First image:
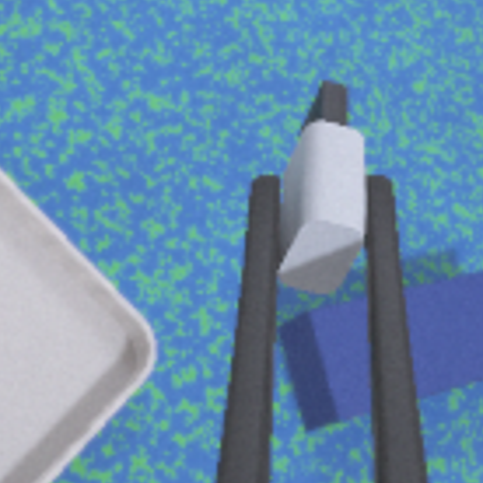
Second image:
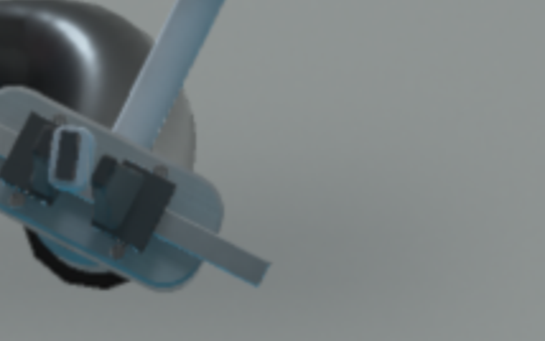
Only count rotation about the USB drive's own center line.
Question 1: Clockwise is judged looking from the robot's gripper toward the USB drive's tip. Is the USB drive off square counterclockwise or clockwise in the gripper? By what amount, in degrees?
20 degrees clockwise
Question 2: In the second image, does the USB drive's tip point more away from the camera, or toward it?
toward
